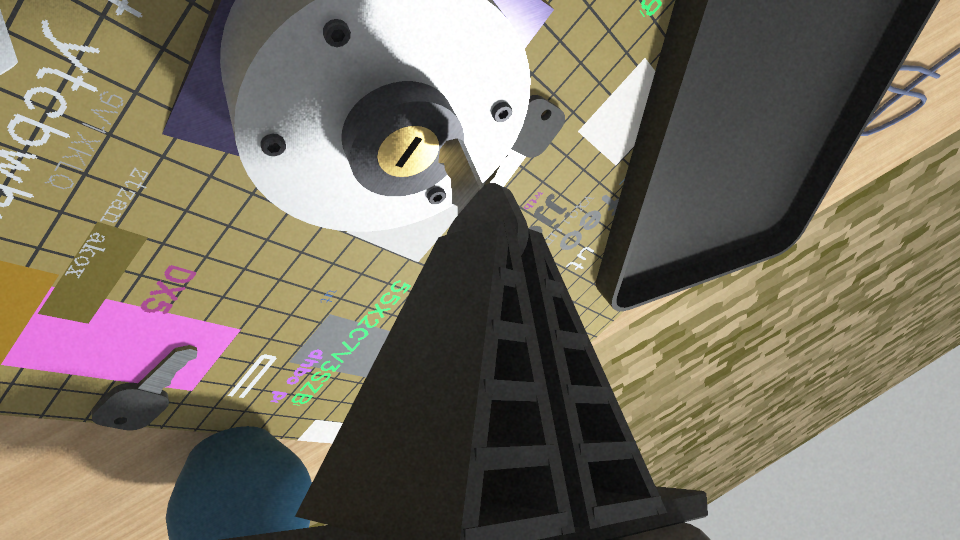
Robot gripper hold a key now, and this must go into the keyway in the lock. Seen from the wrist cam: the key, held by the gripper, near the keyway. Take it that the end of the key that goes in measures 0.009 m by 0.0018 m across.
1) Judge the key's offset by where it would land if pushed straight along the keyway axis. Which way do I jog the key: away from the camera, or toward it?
toward
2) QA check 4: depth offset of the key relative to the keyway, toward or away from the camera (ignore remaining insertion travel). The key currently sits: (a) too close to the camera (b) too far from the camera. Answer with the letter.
b
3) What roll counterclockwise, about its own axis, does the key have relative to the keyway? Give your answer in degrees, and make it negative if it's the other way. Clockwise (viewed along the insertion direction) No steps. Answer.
-1
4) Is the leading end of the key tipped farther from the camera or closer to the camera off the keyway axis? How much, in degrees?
Farther, 6 deg
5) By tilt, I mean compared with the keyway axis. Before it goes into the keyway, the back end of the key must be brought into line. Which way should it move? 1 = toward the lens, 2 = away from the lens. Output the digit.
2
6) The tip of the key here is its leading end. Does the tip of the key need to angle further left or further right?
Further left
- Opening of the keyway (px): (408, 152)
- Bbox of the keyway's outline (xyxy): [394, 136, 422, 167]
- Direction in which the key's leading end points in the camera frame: [-0.28, -0.72, 0.64]
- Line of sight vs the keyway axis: 43 deg
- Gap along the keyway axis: 1 mm
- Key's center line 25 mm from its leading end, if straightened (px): (484, 219)
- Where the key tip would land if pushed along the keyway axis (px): (444, 143)
